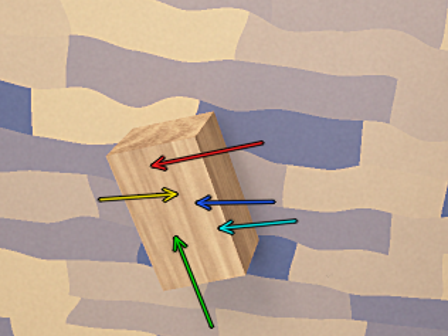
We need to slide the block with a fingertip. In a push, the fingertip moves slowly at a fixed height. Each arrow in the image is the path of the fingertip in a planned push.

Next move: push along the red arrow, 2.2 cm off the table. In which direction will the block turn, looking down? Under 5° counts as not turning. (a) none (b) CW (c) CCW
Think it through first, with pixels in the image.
The push goes from (262, 142) to (153, 165).
In the image, it goes mostly left.
The center of mass is at (188, 201). Projected to the push's height, it's at (182, 210).
The push's line passes above the center of mass.
Pushing left, above the center of mass, turns it counterclockwise.
Answer: c
